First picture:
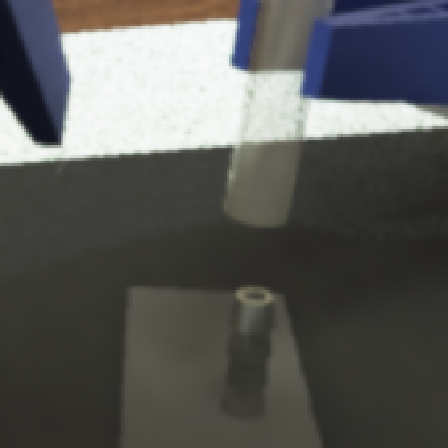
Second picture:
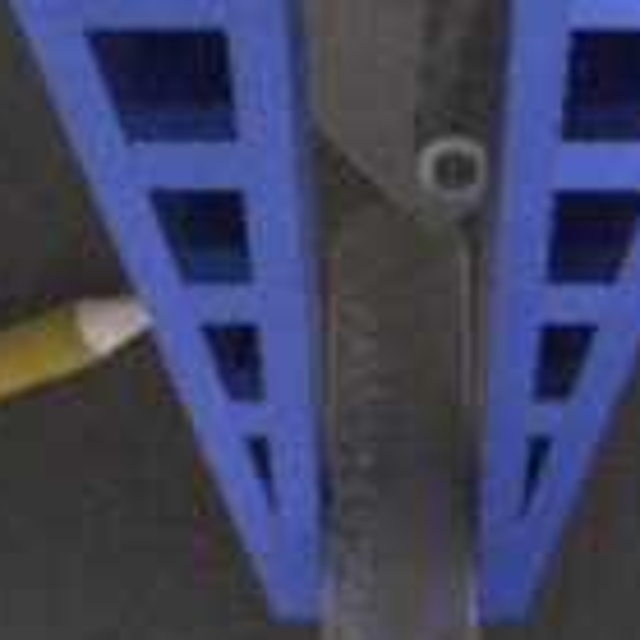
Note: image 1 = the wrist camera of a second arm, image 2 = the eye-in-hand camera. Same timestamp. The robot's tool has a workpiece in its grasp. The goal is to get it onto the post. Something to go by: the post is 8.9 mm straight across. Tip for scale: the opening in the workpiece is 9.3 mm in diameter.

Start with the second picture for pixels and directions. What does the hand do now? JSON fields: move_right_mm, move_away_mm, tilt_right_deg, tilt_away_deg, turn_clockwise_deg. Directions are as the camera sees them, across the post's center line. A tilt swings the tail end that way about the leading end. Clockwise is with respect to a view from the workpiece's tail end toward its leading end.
{"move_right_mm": 4.3, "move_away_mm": 2.8, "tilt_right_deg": -4, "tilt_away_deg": 3, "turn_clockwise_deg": 0}
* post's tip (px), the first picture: (254, 295)
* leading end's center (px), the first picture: (254, 215)
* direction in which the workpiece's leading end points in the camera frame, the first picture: [-0.20, 0.86, 0.47]
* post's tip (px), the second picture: (455, 170)
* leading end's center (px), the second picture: (399, 254)
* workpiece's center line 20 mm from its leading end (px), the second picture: (399, 427)
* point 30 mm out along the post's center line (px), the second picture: (433, 424)
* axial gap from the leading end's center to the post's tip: 1.41 cm
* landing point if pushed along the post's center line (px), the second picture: (410, 139)
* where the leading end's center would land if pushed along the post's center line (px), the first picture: (247, 284)

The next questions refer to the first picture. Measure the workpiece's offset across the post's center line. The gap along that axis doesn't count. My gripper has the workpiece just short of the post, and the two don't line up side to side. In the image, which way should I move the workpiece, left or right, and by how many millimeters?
Right, 1.6 mm

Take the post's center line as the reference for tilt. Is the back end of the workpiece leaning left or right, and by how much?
Right, 5°

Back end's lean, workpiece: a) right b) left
a
